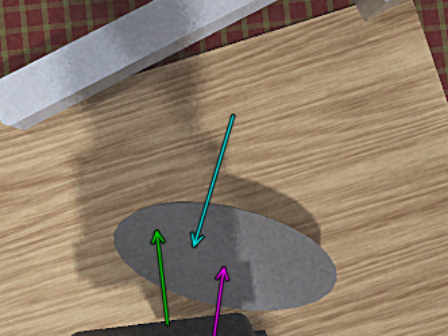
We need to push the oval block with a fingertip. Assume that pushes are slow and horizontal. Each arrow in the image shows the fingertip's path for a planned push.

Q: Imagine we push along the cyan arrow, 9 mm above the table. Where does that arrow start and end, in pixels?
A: From (233, 115) to (194, 245)

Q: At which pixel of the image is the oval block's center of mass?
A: (222, 252)

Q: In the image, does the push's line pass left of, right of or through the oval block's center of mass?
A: Left of it

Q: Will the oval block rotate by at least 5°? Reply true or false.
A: true
